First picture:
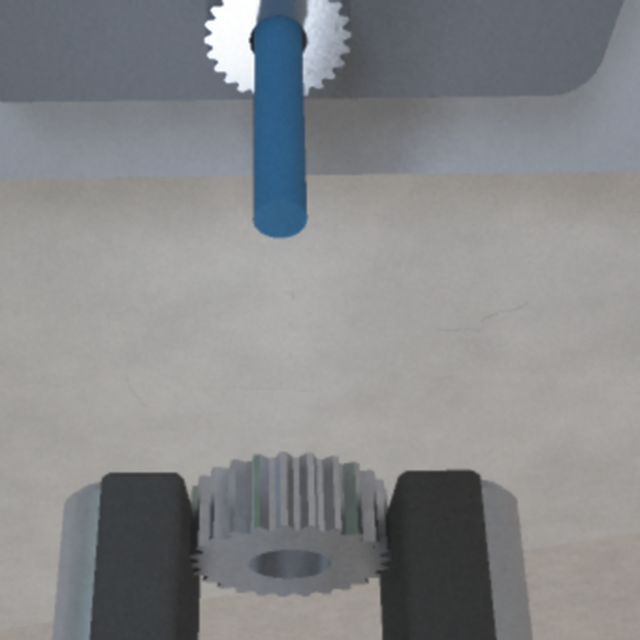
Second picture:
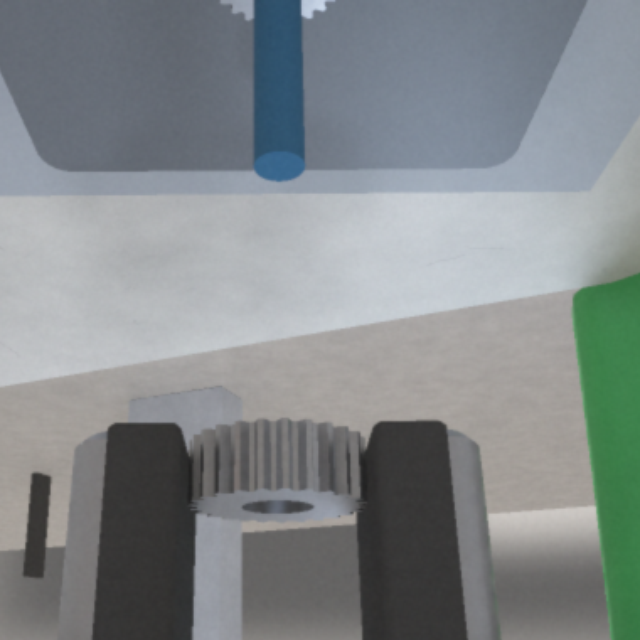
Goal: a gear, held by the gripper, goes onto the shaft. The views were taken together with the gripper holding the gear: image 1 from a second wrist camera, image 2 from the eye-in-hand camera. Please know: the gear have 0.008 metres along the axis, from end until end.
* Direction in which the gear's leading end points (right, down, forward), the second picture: [0.00, -0.95, 0.31]
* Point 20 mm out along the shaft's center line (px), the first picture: [281, 339]
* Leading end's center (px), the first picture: [288, 496]
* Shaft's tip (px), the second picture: [279, 166]
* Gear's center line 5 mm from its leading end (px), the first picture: [289, 536]
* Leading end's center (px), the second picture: [277, 443]
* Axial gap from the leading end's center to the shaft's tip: 42.3 mm
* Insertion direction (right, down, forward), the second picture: [-0.01, -0.95, 0.31]
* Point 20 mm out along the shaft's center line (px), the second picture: [280, 289]
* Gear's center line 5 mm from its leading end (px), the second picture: [277, 480]
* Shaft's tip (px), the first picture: [280, 219]
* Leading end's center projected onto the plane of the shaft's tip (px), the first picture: [285, 220]
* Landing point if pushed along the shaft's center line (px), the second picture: [274, 166]
